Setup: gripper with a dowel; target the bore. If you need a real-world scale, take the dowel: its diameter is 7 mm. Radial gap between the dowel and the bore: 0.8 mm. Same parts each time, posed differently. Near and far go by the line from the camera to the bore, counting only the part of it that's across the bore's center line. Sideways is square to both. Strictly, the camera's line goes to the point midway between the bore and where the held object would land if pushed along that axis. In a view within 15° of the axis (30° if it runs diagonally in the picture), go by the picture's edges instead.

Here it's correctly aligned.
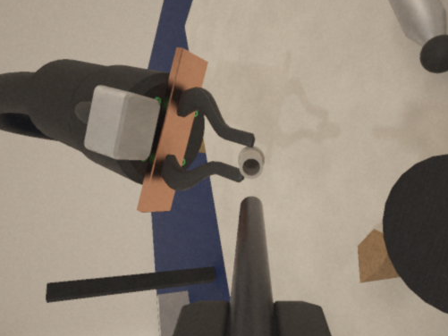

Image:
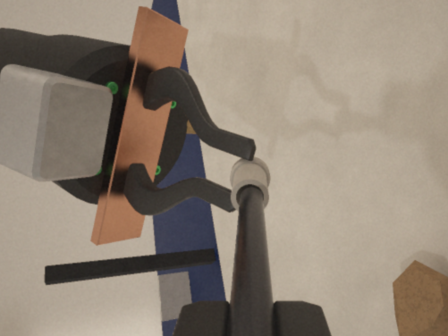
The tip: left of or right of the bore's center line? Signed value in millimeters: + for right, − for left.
0.4
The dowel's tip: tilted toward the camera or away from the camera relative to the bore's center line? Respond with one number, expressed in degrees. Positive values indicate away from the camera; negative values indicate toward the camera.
0
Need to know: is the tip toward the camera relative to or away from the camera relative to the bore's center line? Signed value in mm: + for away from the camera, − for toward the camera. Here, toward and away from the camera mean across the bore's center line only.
-0.2
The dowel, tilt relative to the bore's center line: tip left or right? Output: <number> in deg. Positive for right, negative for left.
0
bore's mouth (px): (249, 197)

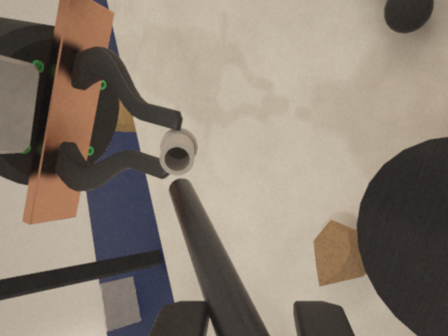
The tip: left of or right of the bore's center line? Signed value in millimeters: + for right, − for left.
2.2
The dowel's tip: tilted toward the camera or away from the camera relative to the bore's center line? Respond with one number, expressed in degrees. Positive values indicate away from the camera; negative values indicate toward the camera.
-2
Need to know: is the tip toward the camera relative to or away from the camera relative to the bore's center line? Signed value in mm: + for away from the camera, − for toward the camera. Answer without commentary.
3.6
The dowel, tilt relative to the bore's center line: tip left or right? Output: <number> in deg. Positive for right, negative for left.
-11
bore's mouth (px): (177, 159)

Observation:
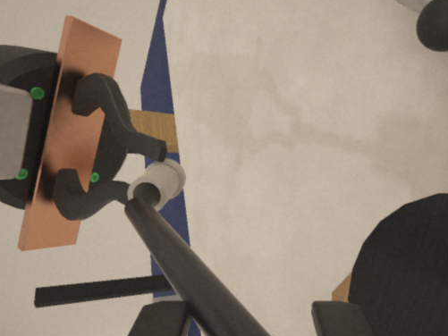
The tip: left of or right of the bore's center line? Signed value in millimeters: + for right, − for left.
-0.3
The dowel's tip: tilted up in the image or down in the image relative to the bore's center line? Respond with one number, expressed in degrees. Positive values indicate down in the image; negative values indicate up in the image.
-2
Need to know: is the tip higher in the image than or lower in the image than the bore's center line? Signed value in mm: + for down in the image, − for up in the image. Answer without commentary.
1.4
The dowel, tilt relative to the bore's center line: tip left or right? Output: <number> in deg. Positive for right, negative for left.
-32
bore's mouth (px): (146, 195)

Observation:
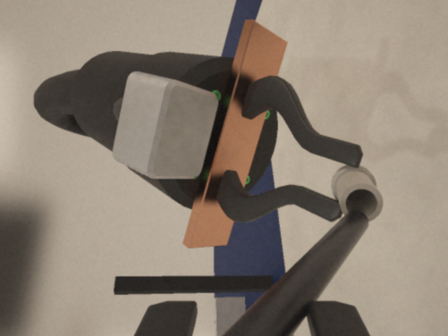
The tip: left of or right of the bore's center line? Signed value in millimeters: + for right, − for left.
-3.2
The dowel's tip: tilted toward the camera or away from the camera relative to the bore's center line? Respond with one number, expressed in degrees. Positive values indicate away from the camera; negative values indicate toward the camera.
10
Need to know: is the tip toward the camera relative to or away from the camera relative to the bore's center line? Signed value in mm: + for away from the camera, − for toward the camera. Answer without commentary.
4.2
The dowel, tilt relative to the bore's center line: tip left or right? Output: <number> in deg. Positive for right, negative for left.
17
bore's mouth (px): (361, 203)
